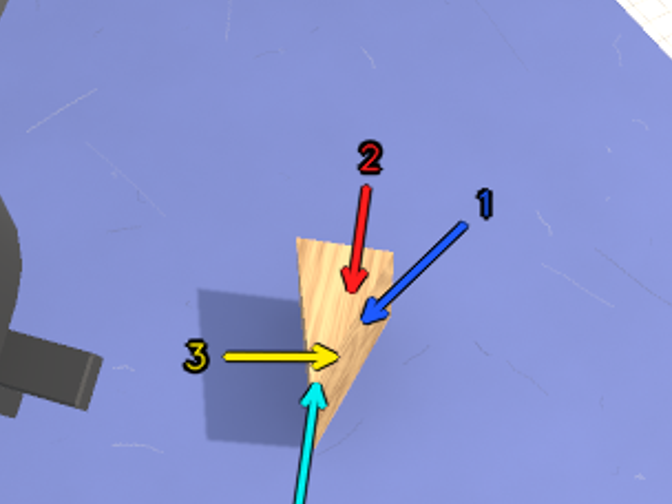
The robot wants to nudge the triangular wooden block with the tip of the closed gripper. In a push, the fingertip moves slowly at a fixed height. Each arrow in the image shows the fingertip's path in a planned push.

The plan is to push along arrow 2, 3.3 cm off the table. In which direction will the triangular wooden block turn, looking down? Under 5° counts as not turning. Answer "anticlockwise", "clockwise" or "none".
clockwise
